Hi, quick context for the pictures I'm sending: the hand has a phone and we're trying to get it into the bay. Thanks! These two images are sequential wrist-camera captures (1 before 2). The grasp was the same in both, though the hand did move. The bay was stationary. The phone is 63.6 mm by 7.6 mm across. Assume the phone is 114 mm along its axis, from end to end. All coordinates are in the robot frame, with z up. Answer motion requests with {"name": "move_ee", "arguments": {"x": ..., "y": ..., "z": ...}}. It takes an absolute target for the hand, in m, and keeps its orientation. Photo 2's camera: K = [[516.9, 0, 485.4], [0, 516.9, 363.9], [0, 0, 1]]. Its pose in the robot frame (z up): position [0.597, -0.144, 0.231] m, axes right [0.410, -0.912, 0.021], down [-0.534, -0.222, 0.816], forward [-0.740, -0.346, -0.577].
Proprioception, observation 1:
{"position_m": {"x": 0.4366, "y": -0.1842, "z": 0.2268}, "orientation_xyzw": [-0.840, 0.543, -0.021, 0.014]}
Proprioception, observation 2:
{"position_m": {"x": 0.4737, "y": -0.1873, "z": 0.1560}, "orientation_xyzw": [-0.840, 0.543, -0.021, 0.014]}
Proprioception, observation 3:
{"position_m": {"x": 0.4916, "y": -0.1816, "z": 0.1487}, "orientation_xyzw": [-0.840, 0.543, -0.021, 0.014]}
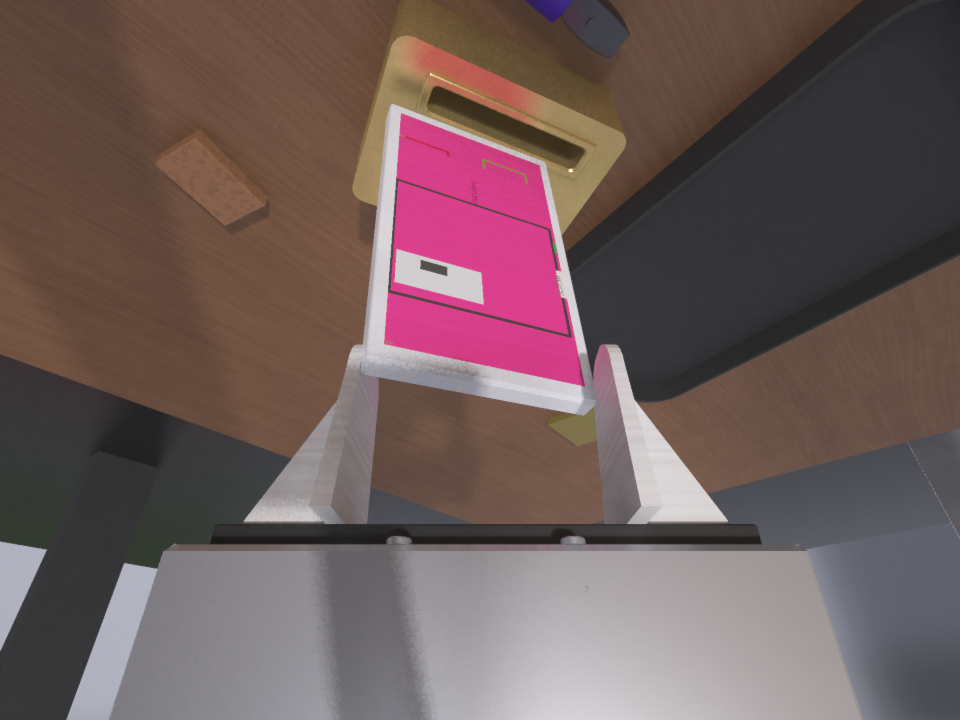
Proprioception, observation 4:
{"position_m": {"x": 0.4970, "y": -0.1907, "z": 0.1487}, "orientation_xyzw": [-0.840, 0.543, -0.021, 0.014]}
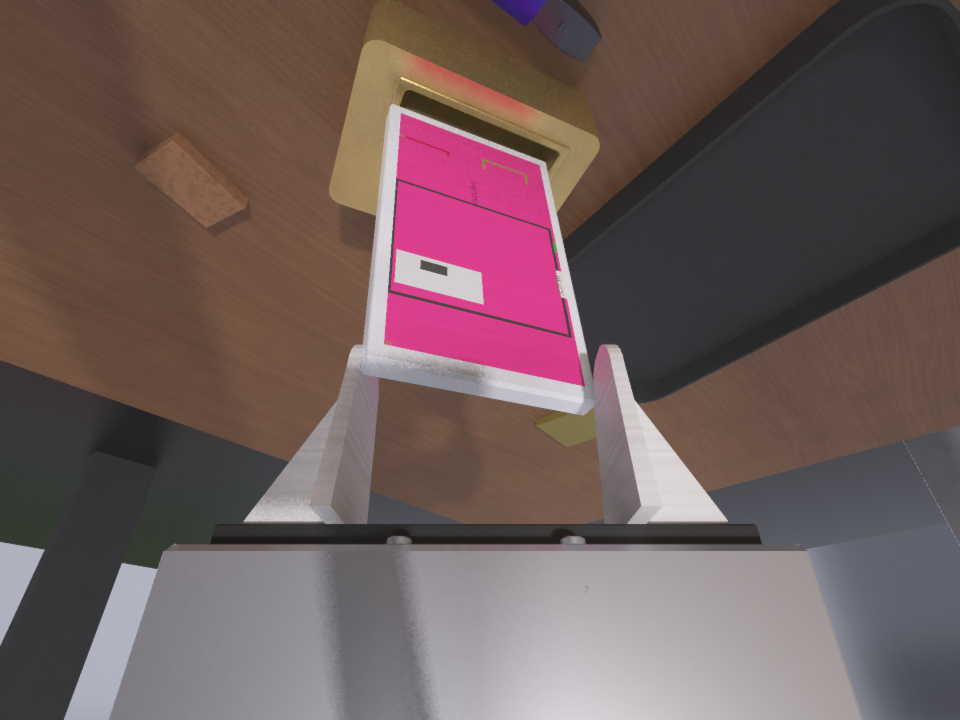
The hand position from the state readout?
{"x": 0.4970, "y": -0.1907, "z": 0.1487}
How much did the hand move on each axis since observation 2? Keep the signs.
{"x": 0.0233, "y": -0.0034, "z": -0.0073}
